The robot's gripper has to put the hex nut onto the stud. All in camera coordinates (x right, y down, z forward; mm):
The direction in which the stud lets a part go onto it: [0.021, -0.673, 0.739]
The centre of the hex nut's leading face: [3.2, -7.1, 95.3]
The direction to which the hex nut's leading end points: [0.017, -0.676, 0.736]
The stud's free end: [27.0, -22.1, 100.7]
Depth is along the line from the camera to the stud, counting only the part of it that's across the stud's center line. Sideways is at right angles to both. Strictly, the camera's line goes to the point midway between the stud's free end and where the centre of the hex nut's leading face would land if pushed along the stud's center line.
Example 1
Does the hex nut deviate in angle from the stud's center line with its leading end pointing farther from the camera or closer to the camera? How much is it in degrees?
0 degrees

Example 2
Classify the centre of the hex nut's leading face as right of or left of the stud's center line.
left

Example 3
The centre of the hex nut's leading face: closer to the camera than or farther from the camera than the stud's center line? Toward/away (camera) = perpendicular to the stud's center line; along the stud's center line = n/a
farther
